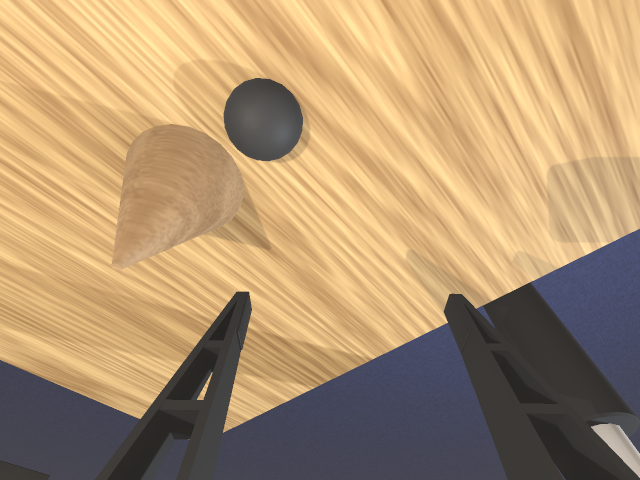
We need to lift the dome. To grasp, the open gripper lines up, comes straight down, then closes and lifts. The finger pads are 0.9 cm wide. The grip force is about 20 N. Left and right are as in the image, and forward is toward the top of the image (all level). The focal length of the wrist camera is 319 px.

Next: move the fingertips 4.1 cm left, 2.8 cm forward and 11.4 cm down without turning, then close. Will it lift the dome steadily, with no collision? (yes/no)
no

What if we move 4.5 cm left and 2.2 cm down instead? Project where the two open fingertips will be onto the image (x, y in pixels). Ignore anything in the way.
(146, 260) and (313, 262)

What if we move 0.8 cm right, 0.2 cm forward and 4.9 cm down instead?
(286, 221) and (430, 222)

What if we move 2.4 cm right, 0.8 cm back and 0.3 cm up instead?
(322, 323) and (514, 325)

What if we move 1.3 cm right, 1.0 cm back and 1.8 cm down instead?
(295, 286) and (459, 287)
